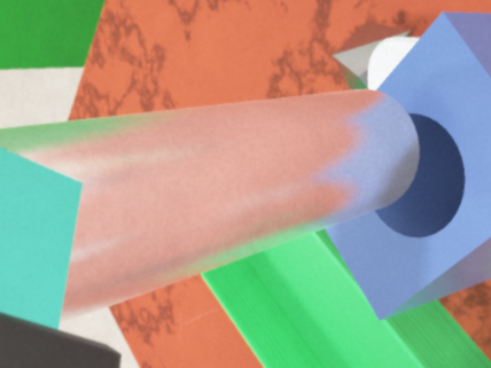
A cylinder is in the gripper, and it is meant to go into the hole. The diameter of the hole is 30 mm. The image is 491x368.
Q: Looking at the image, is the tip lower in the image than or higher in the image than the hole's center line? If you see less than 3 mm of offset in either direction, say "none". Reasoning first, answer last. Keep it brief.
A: Tip at (364, 150), hole at (411, 176)
Gap along the axis ≈ 10.0 mm
Pushed straight in, it lands at (391, 146)
Its miss has a component of 33.2 px toward the top of the picture
Scale that way ≈ 4.13 px/mm
Offset = 33.2 / 4.13 = 8.0 mm
Answer: Higher

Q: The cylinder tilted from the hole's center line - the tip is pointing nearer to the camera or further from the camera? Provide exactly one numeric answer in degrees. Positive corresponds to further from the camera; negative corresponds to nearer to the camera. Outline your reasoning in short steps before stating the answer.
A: Tip at (364, 150)
50 mm back along its center line: (224, 183)
If it were straight, that would be at (191, 176)
The difference has a component of 27.4 px nearer to the camera
At about 3.08 px/mm, that's 27.4 / 3.08 = 8.9 mm
Its back end leans asin(8.9 / 50) = 10° that way, so its tip points further from the camera
Answer: 10

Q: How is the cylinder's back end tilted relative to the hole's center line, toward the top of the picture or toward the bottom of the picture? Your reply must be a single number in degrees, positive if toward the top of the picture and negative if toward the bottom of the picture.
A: -3

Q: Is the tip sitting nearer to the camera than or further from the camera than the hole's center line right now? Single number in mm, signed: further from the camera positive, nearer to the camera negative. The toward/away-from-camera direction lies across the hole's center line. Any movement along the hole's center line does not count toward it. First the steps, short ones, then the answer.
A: Tip at (364, 150), hole at (411, 176)
Gap along the axis ≈ 10.0 mm
Pushed straight in, it lands at (391, 146)
Its miss has a component of 15.2 px further from the camera
Scale that way ≈ 3.27 px/mm
Offset = 15.2 / 3.27 = 4.6 mm
Answer: 4.6
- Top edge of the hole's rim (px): (402, 114)
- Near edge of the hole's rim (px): (464, 168)
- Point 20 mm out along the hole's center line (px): (355, 187)
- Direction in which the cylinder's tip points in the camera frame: [0.63, -0.24, 0.74]
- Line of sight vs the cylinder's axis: 31°
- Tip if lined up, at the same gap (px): (384, 181)
